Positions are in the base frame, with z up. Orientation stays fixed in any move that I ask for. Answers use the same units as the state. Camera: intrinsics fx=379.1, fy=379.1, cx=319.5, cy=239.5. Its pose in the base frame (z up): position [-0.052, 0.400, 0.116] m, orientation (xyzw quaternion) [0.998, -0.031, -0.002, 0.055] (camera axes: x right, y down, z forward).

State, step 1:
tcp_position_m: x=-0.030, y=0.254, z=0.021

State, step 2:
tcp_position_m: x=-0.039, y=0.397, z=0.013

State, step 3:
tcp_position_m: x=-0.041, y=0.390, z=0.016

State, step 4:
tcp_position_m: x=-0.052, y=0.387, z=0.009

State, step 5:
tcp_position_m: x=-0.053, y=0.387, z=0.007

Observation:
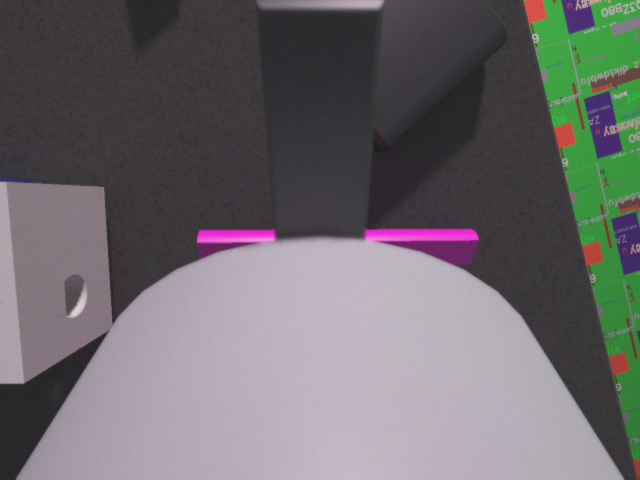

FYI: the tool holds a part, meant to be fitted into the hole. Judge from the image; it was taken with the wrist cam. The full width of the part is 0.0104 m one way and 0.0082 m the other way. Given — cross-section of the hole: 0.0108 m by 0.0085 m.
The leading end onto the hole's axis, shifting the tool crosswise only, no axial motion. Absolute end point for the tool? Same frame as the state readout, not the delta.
x=-0.054, y=0.374, z=0.008
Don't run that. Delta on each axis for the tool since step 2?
x=-0.014, y=-0.010, z=-0.006
